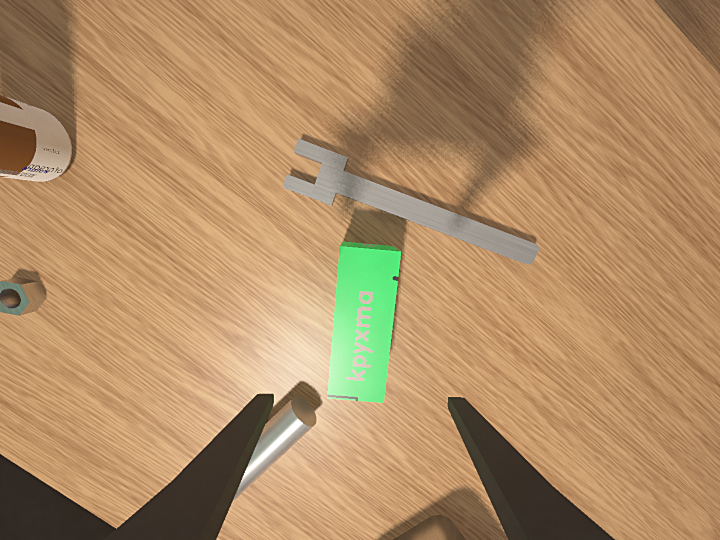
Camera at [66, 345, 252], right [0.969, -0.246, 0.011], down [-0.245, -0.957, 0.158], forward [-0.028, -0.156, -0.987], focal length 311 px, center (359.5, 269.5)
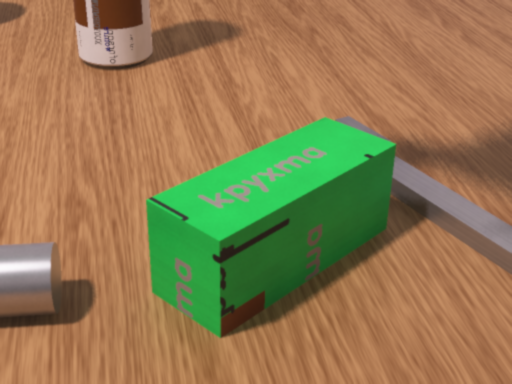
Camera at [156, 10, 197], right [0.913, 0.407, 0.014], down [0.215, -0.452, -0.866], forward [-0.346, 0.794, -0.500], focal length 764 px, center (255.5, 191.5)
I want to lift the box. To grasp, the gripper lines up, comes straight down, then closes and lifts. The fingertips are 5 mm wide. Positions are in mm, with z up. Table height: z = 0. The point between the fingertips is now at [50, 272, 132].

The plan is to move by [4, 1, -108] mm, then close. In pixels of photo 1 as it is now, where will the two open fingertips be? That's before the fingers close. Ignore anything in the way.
[315, 315] and [411, 317]

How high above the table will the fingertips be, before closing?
24 mm

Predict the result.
It's held firmly, and lifts cleanly.

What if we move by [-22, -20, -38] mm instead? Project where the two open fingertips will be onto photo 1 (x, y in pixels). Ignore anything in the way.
[263, 400] and [395, 403]
